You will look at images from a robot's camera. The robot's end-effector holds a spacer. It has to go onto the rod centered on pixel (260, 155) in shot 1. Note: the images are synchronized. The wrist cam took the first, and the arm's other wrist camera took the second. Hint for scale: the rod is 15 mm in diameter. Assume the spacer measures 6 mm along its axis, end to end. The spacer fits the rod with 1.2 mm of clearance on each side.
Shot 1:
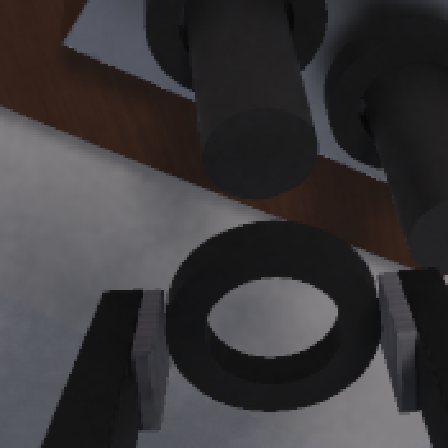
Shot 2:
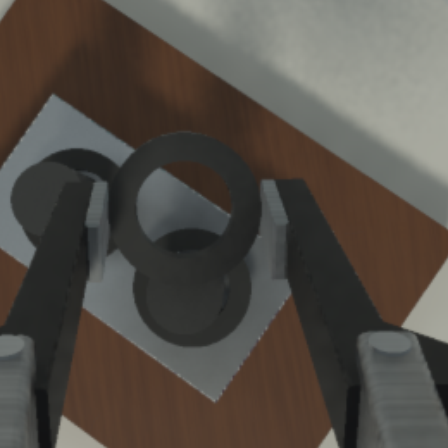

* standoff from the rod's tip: 10.7 mm
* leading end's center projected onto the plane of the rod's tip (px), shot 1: (262, 250)
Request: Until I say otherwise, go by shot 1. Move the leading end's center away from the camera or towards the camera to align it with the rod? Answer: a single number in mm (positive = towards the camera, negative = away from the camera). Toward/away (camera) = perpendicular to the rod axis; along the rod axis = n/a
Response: 16.7
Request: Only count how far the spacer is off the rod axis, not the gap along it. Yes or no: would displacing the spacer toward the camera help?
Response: Yes
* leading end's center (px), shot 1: (272, 306)
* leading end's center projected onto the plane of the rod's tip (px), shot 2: (186, 208)
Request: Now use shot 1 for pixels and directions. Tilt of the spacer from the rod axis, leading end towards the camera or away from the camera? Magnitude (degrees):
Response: away, 9.4 deg
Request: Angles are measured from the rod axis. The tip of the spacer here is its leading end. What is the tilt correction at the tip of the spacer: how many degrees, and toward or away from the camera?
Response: 9.4° toward the camera
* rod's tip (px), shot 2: (184, 295)
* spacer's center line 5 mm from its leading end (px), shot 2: (184, 209)
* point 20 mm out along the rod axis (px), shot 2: (178, 302)
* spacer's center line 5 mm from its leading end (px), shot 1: (273, 330)
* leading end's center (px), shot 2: (183, 206)
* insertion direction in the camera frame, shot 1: [-0.09, -0.54, 0.83]
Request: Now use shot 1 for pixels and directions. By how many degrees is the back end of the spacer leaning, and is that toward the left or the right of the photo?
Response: 3.4°, toward the left.
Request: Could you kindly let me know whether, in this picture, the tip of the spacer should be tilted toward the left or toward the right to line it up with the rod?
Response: The tip should be tilted toward the left.
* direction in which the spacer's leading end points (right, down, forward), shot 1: [-0.01, -0.41, 0.91]
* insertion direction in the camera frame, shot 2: [0.09, 0.08, 0.99]
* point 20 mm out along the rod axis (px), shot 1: (280, 263)
